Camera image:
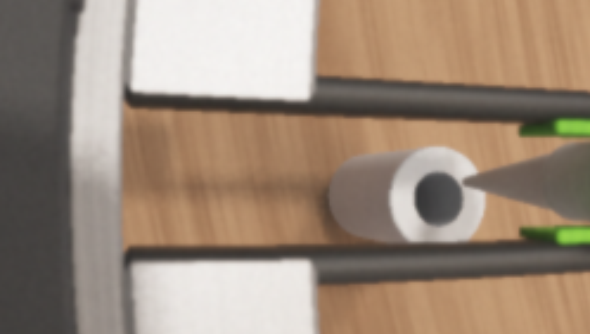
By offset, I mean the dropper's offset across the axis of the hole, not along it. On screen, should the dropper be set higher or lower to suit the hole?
lower
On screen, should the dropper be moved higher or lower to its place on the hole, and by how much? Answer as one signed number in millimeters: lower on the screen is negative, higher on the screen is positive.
-3.5 mm
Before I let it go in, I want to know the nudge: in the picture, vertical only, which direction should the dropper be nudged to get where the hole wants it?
Down
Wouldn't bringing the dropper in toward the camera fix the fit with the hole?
Yes
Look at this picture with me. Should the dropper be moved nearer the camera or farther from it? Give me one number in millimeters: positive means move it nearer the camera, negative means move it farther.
+4.0 mm
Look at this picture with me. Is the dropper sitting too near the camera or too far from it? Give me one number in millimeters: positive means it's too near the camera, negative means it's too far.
-4.0 mm
